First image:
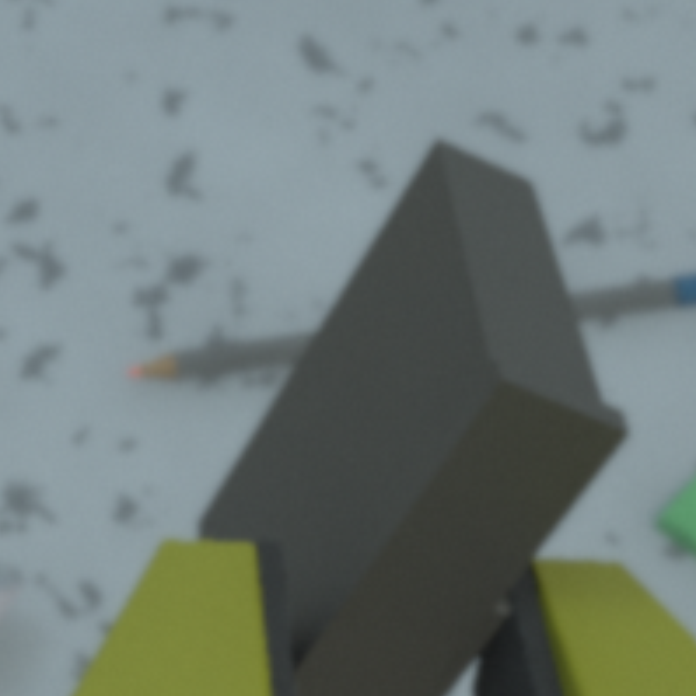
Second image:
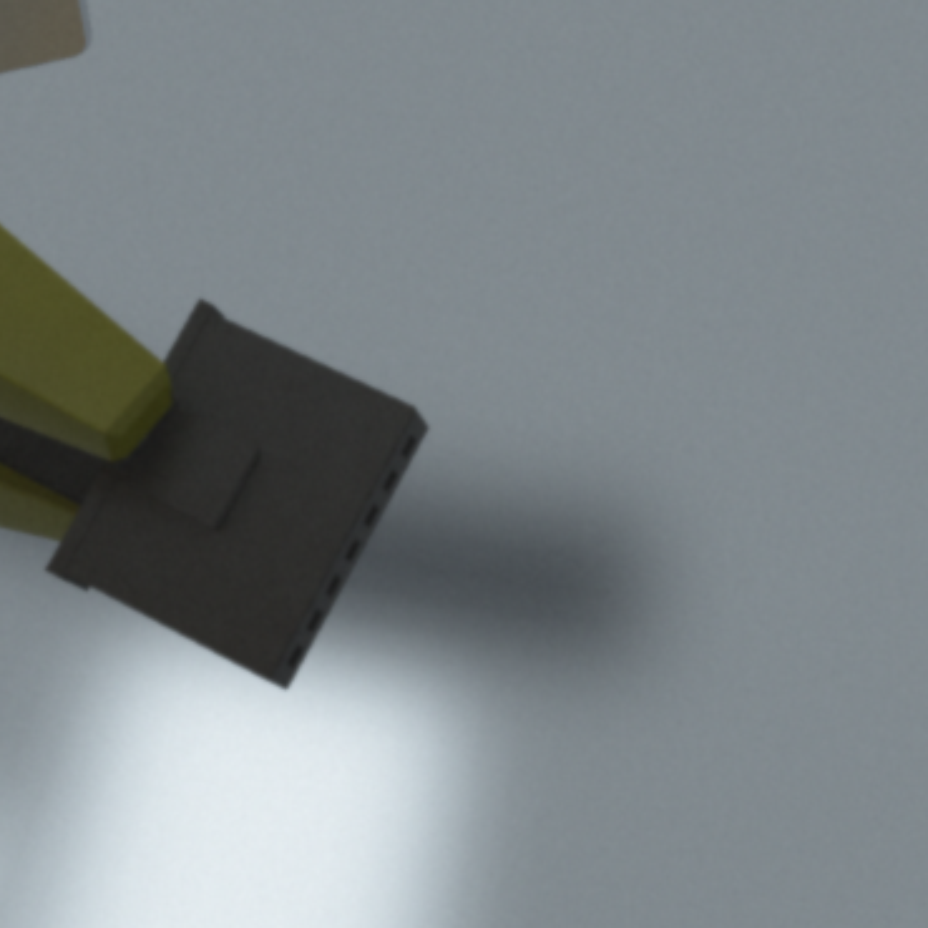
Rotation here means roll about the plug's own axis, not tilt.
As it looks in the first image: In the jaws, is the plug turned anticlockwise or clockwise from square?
Clockwise
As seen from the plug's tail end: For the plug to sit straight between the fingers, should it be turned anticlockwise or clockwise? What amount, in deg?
22° anticlockwise
